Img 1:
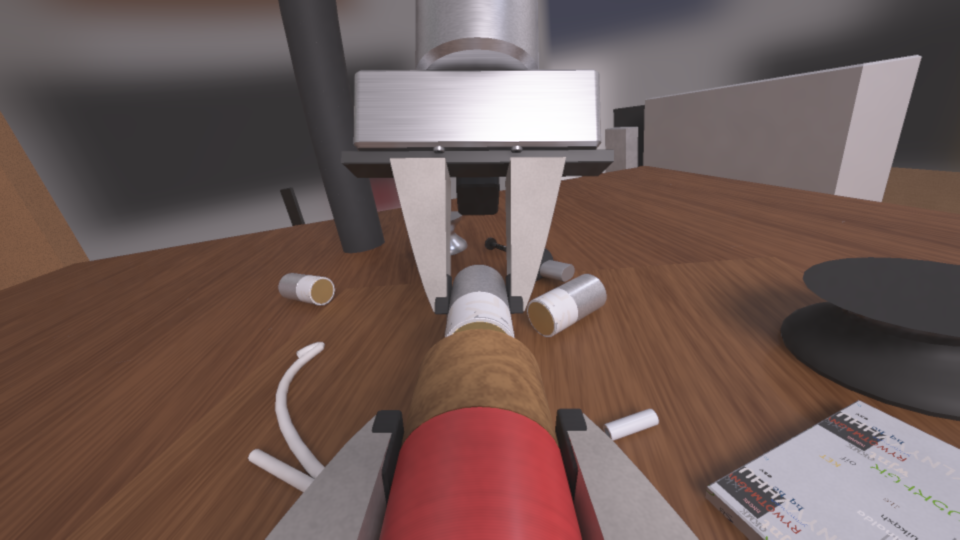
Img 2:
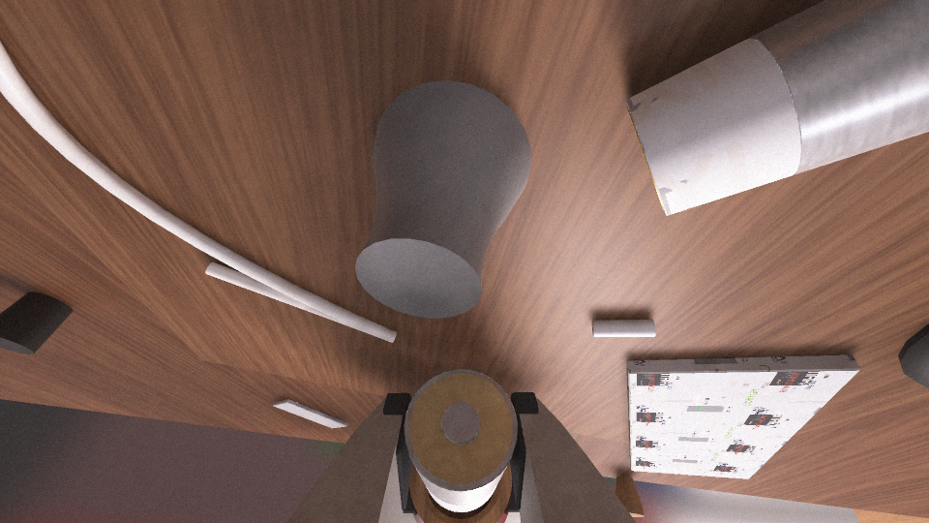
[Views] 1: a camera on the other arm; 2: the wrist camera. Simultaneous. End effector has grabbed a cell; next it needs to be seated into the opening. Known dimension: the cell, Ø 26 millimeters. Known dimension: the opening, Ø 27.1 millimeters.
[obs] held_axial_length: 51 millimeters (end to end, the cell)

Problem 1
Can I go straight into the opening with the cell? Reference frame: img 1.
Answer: Yes. It's lined up and straight, so push it straight in.

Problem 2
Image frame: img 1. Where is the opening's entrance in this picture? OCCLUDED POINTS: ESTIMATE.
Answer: x=479, y=381

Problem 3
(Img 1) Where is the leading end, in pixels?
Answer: x=479, y=349

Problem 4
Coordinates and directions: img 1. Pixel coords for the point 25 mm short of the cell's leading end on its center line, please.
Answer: x=479, y=314

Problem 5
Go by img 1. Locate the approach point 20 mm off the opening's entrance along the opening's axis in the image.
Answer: x=478, y=344

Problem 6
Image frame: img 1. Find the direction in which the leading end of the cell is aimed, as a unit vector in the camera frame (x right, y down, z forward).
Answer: [0.01, 0.39, -0.92]

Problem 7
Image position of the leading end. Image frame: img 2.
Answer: x=461, y=465

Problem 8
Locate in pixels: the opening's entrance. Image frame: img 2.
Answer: x=460, y=473

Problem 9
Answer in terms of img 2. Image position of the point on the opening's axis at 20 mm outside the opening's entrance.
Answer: x=460, y=463

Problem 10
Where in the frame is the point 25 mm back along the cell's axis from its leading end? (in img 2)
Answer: x=461, y=448

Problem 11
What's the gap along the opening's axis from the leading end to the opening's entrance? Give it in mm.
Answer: 17 mm

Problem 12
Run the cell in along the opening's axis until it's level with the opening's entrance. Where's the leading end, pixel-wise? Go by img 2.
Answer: x=461, y=473

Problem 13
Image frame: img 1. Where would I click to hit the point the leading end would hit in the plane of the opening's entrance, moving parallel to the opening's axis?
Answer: x=480, y=381

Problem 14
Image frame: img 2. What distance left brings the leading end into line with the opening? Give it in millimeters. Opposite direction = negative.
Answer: 0

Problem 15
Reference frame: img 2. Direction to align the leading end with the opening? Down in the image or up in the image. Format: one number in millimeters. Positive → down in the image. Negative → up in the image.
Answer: 0
